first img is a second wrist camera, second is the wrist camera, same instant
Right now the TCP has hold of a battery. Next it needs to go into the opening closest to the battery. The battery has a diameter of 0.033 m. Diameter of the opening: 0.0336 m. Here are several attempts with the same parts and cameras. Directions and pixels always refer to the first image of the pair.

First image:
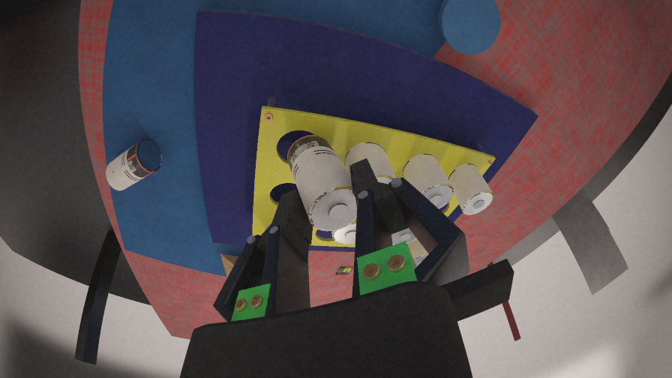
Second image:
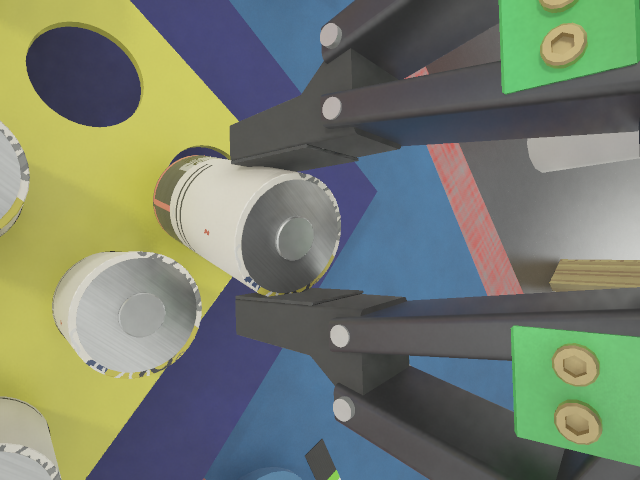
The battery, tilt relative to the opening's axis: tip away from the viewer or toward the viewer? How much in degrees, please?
away, 8 degrees
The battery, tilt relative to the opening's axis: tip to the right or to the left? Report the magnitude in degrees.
left, 12 degrees
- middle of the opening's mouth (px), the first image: [299, 149]
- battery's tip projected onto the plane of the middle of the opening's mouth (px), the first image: [309, 151]

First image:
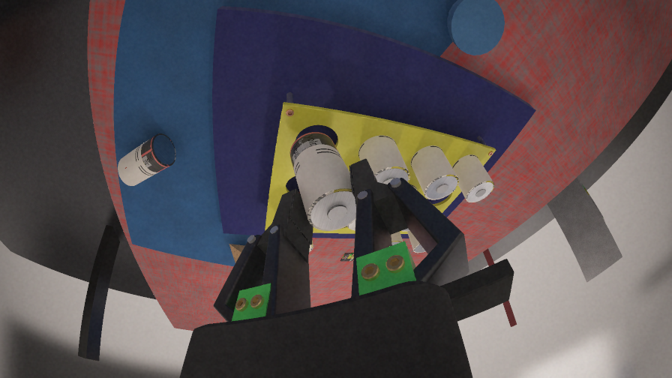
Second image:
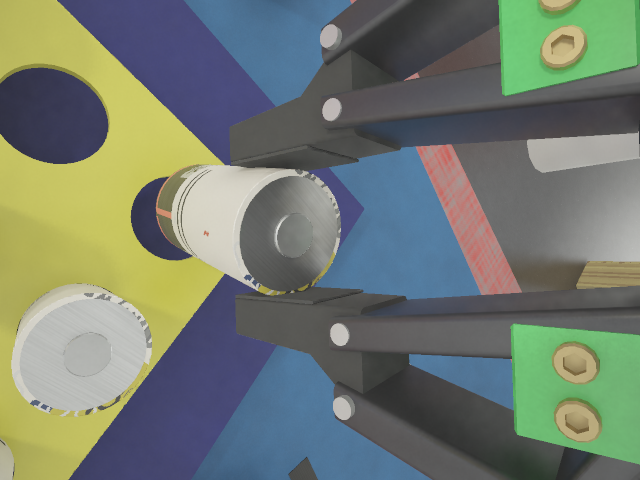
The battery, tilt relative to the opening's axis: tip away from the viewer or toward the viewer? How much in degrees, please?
away, 7 degrees
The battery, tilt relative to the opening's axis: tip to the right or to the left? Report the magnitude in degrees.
left, 9 degrees
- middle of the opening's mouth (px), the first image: [316, 142]
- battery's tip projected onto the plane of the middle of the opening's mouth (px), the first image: [310, 139]

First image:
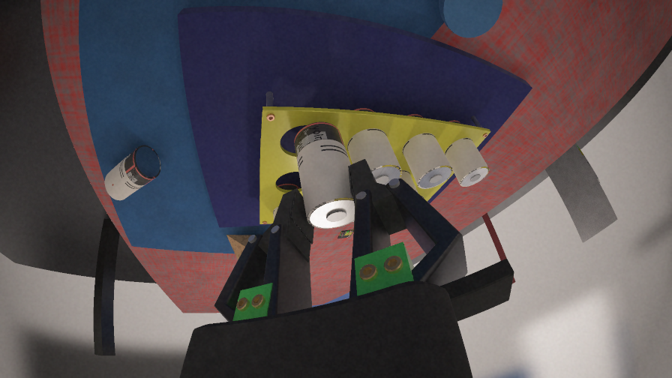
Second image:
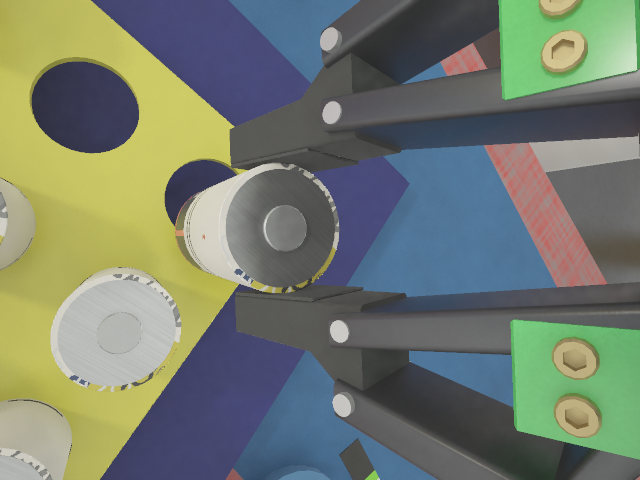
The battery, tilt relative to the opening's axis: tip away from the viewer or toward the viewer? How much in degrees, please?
away, 3 degrees
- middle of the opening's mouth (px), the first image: [302, 142]
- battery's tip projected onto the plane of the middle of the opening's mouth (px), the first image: [316, 133]
